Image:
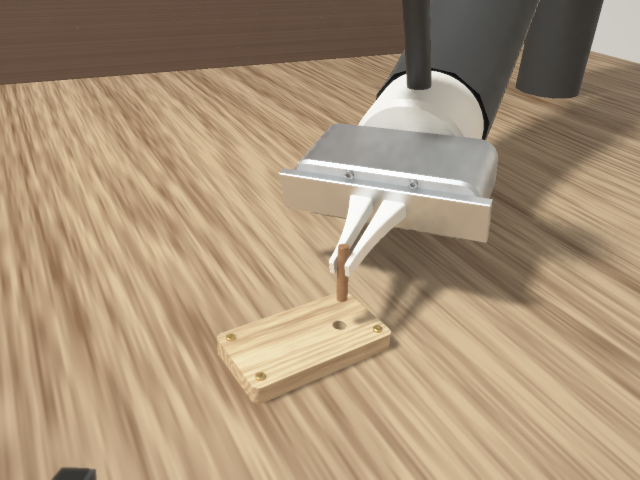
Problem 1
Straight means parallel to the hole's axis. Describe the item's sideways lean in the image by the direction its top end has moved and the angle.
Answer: Left, 2°
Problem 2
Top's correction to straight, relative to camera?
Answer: 6° toward the camera.
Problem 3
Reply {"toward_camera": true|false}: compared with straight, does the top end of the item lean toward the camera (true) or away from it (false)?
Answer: {"toward_camera": false}
